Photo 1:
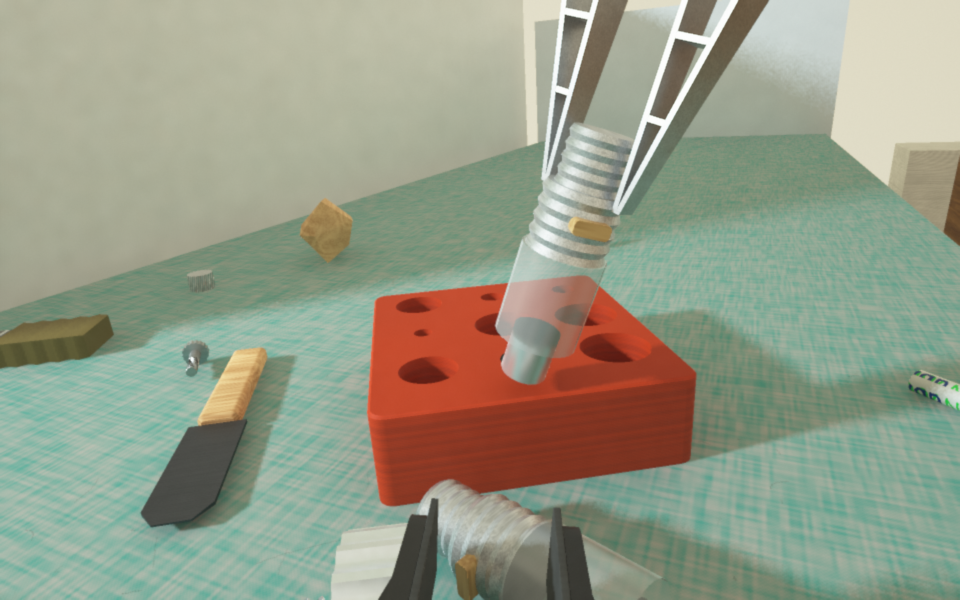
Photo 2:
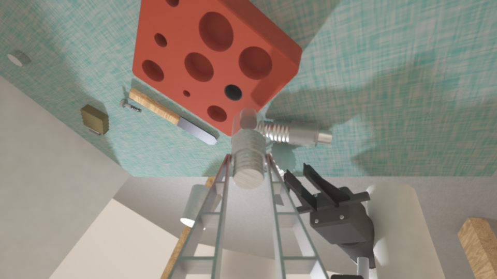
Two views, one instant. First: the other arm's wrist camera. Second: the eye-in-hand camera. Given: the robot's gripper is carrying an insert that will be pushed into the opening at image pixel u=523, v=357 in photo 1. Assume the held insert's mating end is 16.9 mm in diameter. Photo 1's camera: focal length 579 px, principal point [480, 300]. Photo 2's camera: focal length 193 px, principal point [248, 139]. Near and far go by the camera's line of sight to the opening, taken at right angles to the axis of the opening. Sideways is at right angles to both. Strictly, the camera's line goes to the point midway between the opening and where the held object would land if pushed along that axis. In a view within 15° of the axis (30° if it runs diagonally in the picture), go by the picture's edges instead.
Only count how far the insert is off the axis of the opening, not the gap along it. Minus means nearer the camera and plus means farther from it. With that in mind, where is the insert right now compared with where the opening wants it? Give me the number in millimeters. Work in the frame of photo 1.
-25.5 mm
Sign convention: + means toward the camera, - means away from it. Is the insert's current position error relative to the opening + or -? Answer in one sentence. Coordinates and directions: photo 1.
The error is +.
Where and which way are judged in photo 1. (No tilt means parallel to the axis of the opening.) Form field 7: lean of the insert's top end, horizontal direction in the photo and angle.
Right, 19°
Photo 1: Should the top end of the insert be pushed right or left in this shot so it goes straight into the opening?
Left.
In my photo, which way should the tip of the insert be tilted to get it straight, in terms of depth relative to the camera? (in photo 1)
Toward the camera
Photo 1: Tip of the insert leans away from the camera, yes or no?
Yes
